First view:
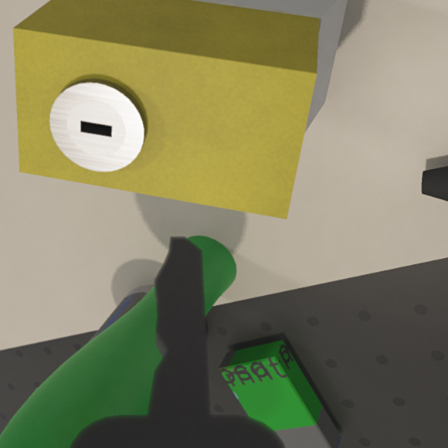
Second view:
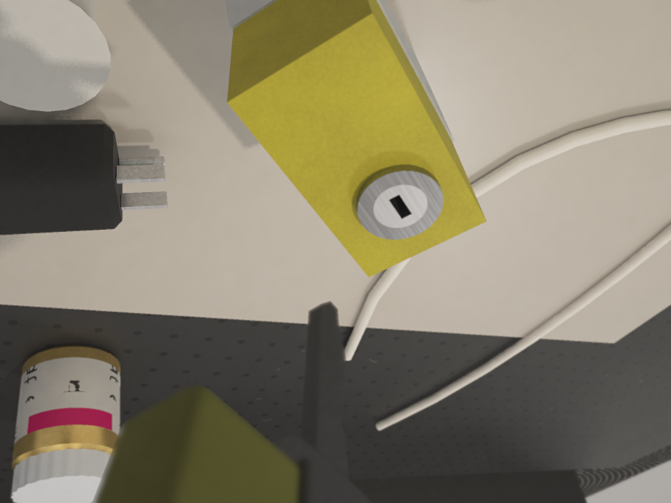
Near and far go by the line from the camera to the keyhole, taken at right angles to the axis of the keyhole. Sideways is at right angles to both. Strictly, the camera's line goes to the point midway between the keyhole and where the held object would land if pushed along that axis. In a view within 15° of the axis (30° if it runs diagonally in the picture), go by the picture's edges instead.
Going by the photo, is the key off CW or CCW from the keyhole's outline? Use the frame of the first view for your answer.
It's off 5° CCW.
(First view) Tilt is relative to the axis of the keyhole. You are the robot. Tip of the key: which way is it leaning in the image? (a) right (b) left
b
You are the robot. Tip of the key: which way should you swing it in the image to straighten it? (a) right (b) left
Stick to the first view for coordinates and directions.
a
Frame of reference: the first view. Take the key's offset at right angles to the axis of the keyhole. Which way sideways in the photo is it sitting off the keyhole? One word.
right
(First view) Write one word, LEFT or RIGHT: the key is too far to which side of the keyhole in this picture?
RIGHT
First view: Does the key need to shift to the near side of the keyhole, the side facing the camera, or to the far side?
far
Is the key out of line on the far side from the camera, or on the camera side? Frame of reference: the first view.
On the camera side, 16.8 mm.
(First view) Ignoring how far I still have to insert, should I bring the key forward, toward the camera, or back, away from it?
I should bring it back.
